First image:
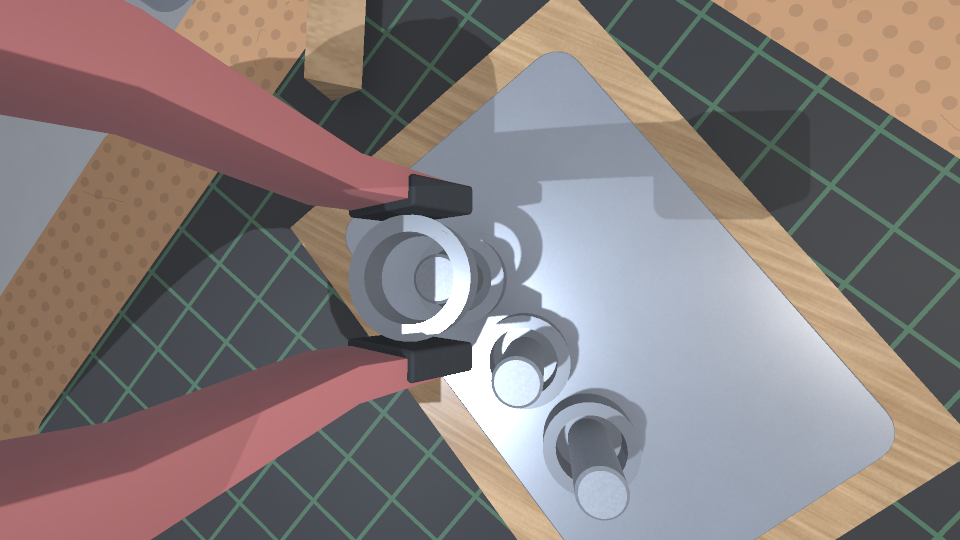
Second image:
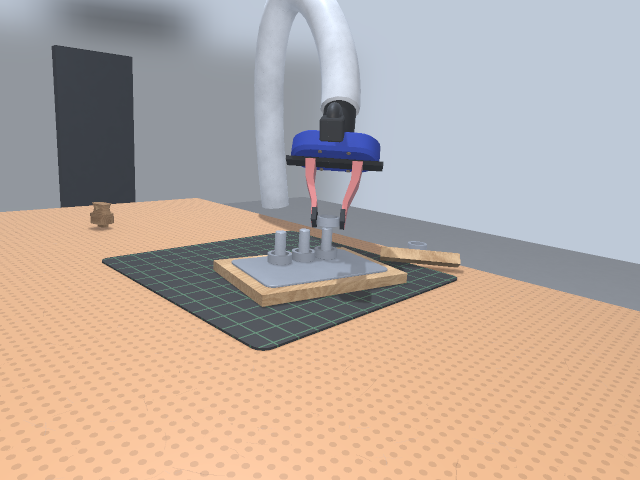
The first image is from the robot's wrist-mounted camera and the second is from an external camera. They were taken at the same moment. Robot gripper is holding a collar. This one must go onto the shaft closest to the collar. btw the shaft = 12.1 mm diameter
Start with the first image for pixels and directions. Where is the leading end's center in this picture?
[421, 278]

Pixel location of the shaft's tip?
[437, 278]

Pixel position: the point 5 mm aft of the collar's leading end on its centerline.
[414, 278]

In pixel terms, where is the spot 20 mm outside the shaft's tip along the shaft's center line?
[410, 279]

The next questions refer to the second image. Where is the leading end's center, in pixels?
[327, 225]

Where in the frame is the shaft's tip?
[327, 227]

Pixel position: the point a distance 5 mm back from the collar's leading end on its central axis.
[328, 220]

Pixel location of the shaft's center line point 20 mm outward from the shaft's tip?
[328, 210]

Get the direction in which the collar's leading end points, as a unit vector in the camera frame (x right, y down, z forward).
[-0.06, 0.97, 0.22]

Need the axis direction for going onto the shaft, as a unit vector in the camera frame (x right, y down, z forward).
[-0.06, 0.97, 0.22]

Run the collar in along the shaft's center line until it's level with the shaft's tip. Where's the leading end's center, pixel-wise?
[327, 227]

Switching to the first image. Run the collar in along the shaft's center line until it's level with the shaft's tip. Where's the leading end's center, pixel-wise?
[425, 278]

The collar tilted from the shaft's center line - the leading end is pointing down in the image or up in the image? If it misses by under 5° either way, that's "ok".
ok

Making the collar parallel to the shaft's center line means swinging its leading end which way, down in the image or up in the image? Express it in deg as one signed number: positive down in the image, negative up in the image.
0

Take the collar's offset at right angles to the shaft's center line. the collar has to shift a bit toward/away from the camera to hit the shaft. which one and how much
toward, 3.0 mm

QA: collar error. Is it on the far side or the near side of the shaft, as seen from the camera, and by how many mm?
Far side, 3.0 mm
